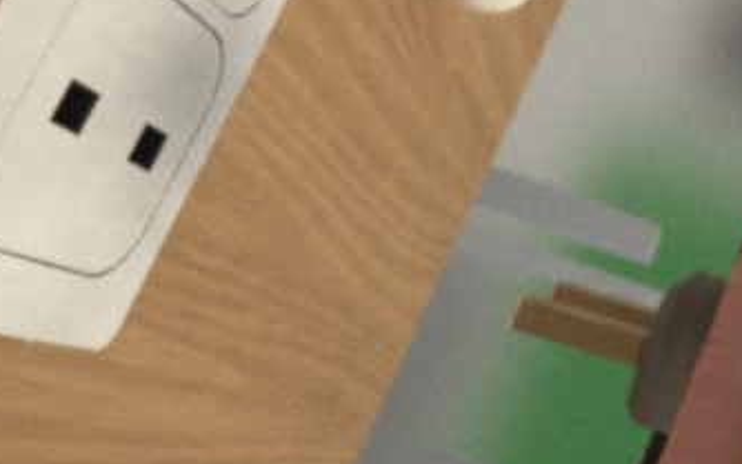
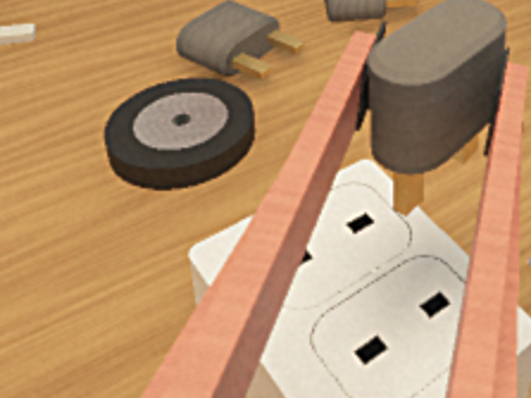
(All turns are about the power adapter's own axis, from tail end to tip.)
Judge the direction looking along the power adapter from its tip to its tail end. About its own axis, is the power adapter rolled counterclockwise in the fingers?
yes
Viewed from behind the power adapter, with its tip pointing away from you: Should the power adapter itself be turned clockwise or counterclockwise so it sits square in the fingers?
counterclockwise
